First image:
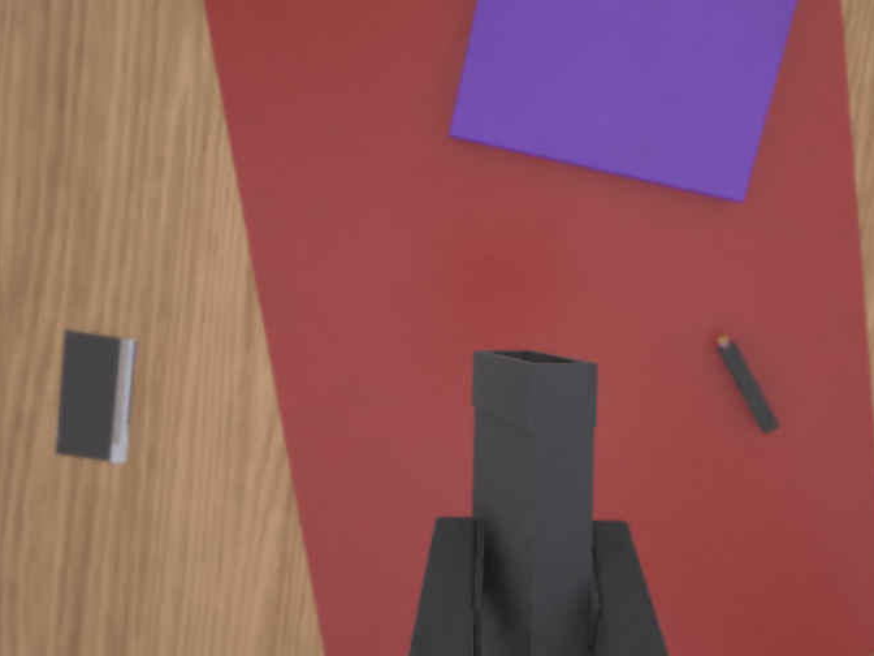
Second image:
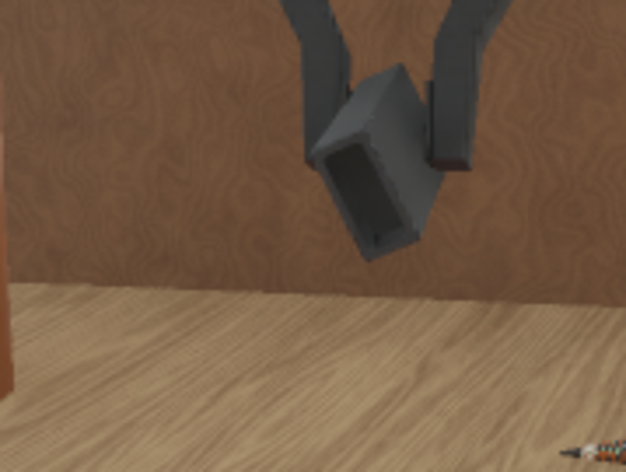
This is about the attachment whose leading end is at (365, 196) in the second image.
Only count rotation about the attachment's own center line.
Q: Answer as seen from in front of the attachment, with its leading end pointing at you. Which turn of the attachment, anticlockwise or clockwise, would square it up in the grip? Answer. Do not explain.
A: clockwise
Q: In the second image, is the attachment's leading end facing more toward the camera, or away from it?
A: toward
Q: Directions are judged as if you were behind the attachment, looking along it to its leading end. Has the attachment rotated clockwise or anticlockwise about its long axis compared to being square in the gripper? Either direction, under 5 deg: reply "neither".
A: clockwise
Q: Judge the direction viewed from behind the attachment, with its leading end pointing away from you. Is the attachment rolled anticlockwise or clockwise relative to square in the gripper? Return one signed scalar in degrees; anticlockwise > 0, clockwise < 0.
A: -24
